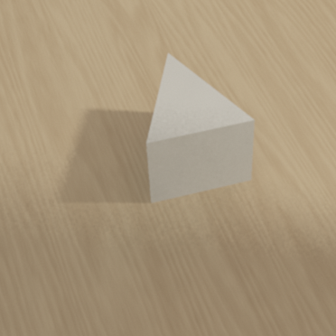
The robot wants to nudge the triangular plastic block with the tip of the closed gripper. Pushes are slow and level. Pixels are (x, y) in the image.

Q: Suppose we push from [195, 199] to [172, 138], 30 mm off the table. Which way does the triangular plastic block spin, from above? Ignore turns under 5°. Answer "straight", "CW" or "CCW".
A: CW
